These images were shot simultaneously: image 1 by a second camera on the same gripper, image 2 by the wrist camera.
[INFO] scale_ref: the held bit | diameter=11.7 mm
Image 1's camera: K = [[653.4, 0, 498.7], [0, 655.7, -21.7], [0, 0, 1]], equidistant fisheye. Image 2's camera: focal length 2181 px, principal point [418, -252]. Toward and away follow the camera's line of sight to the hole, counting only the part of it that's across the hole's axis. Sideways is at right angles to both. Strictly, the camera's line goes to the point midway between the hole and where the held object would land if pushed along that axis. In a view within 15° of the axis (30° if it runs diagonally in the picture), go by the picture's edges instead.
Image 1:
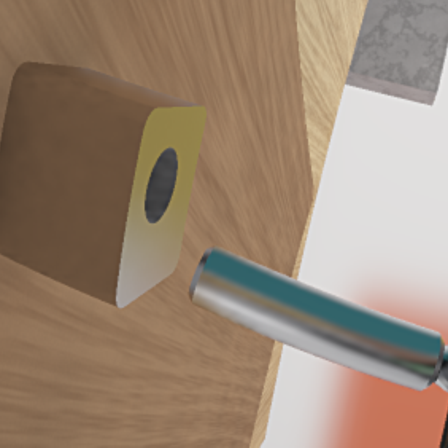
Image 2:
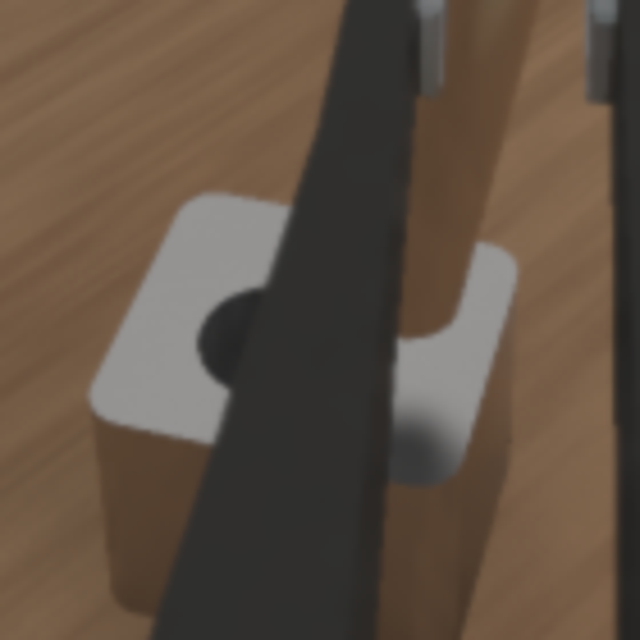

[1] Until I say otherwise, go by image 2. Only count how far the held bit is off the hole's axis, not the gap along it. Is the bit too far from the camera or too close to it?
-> Too close to the camera, by 5.4 mm.
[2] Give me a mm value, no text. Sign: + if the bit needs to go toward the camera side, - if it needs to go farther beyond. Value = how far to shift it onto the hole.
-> -5.4
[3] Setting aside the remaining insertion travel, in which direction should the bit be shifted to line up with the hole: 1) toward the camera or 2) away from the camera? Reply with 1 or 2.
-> 2
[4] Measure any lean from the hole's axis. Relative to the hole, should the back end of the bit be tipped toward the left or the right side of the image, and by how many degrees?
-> Toward the left side, 11 degrees
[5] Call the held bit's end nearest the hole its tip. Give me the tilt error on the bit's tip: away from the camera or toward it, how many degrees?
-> Toward the camera, 2°
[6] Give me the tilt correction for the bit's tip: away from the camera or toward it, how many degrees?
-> Away from the camera, 2°
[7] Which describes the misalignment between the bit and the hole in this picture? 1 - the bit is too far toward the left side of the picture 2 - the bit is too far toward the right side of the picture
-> 2
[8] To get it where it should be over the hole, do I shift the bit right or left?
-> left
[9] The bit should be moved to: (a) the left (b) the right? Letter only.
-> a
